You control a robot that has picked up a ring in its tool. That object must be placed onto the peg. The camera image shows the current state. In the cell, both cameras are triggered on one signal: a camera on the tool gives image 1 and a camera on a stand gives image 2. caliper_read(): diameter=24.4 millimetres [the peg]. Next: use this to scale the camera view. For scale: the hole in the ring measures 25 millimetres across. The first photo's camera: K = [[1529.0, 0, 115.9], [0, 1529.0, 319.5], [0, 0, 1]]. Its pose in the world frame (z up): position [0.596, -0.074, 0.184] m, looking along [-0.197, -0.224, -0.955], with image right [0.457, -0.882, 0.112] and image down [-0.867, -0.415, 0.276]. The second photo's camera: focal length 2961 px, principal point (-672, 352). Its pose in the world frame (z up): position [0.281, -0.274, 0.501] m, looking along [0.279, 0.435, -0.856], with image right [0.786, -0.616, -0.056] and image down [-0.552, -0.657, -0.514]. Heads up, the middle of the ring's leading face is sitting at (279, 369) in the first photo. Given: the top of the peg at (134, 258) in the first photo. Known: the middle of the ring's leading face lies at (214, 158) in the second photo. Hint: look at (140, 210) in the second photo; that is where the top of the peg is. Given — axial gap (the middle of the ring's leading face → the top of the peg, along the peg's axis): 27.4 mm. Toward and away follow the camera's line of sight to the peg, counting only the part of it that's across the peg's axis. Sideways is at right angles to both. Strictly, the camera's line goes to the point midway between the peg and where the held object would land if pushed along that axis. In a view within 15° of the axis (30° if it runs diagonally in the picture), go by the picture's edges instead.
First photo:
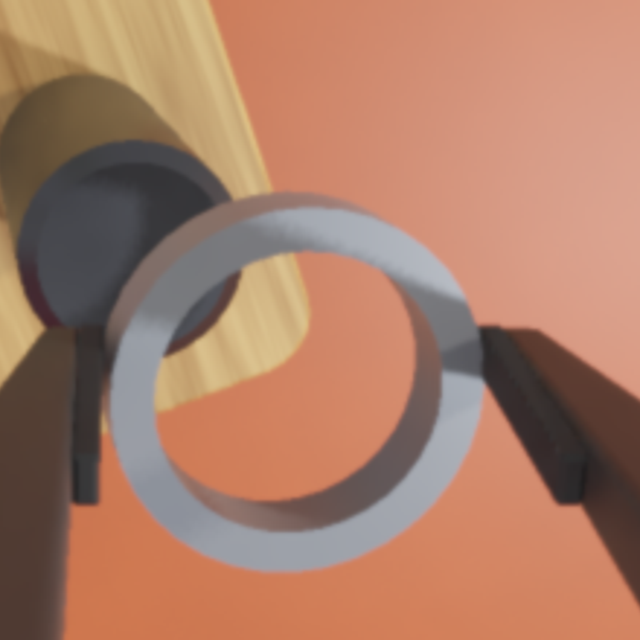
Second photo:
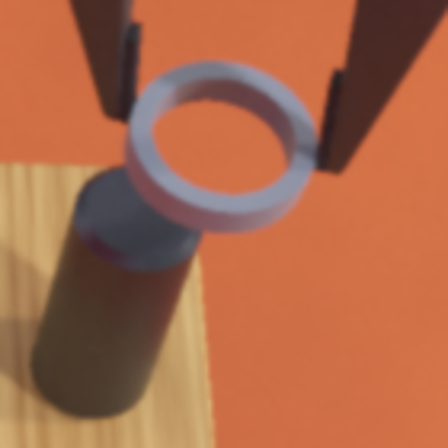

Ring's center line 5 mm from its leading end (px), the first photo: (293, 387)
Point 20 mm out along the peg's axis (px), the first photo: (161, 310)
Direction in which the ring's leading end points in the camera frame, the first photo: [-0.14, -0.27, 0.95]
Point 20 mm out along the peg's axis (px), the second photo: (160, 149)
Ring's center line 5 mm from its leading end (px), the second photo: (221, 142)
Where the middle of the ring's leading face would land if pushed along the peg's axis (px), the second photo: (185, 242)
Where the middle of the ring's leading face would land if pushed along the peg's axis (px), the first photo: (223, 290)

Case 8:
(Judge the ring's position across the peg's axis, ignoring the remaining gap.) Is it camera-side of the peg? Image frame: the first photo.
No.

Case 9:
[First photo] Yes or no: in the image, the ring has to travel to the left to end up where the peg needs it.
Yes

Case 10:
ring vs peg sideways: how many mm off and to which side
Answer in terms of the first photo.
6.3 mm, right

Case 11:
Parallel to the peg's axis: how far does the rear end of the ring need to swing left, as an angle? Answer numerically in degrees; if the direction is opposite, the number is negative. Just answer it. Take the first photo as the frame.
1
